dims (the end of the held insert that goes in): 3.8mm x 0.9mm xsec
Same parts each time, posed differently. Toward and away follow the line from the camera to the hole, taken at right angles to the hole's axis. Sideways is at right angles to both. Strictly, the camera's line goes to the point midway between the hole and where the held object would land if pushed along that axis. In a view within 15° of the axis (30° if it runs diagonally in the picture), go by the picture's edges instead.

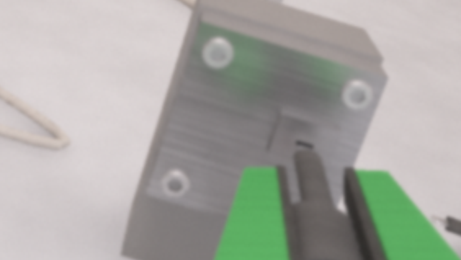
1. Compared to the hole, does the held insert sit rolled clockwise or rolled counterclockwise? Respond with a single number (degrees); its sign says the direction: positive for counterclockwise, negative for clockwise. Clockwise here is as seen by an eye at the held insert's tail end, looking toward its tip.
0

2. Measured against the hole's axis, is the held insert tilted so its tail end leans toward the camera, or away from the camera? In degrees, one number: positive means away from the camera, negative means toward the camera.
0

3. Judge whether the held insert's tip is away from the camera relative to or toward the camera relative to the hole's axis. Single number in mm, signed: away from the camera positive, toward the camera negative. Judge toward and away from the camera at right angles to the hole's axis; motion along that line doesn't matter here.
0

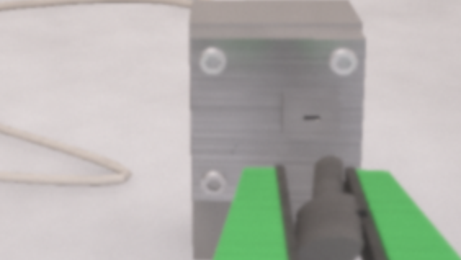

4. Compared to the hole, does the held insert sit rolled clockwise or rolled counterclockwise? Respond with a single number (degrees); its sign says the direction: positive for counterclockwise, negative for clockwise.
22

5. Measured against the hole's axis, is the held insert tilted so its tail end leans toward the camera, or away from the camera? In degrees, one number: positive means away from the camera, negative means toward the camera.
-9

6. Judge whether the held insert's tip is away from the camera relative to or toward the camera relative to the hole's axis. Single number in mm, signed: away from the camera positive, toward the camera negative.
1

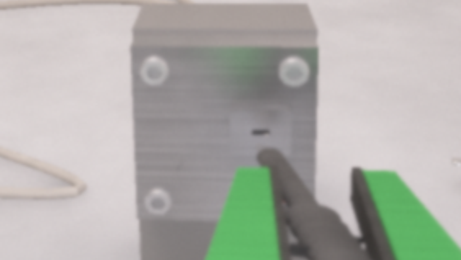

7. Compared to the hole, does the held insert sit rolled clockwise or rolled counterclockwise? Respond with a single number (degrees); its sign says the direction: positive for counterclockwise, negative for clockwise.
-18

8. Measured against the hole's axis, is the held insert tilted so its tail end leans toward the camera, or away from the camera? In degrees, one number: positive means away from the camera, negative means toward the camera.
4

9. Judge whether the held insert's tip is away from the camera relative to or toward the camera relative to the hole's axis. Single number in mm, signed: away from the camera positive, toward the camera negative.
0

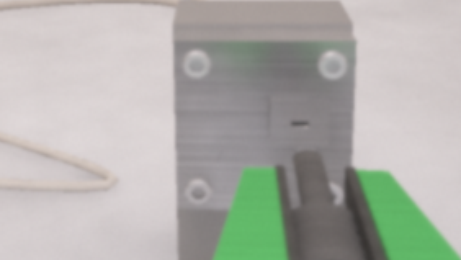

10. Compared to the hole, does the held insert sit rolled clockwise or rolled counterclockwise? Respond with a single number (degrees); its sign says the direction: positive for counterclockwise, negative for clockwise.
0

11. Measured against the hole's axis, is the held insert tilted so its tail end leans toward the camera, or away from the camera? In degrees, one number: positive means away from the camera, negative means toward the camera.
0

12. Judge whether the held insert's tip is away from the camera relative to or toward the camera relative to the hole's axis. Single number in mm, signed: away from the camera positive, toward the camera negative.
0

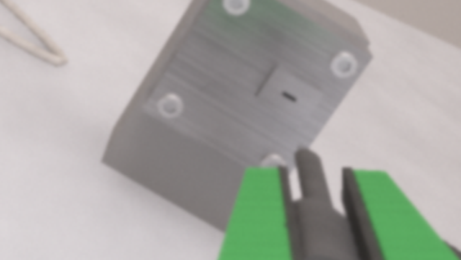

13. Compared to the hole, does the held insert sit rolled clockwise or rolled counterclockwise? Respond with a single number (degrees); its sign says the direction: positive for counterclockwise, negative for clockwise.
2

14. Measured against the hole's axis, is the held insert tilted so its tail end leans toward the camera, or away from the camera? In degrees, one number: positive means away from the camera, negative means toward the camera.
0

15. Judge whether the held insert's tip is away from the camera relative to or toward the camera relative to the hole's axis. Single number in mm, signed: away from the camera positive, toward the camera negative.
1

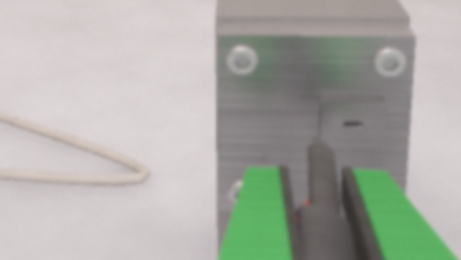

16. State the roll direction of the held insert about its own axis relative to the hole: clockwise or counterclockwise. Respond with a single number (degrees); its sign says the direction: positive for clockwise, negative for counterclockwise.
29

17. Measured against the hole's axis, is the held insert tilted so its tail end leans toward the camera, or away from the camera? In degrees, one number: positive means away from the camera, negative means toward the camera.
4

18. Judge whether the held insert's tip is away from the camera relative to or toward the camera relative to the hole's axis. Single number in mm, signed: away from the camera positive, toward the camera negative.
0

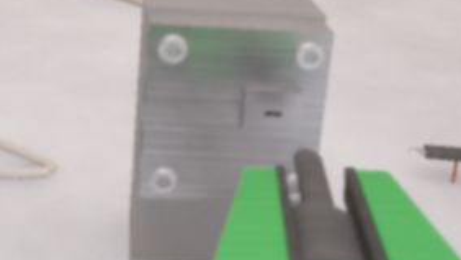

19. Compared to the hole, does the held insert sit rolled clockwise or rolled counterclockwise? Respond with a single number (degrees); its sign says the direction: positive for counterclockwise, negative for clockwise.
-6

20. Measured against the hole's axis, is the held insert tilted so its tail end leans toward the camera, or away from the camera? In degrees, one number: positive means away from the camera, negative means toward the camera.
-4

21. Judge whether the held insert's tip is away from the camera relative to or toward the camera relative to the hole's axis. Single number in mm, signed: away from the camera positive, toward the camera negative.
5

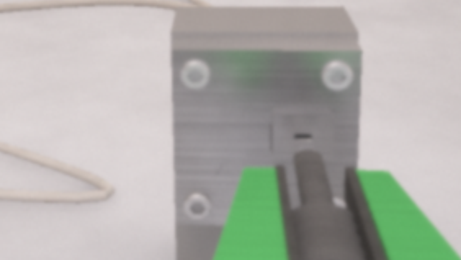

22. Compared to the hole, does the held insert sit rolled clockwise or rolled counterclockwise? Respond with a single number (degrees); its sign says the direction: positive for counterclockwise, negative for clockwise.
0

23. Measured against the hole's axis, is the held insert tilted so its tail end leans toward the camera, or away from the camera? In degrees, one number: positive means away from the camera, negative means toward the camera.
0

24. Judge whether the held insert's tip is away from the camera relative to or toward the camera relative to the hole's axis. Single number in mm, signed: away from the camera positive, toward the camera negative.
0
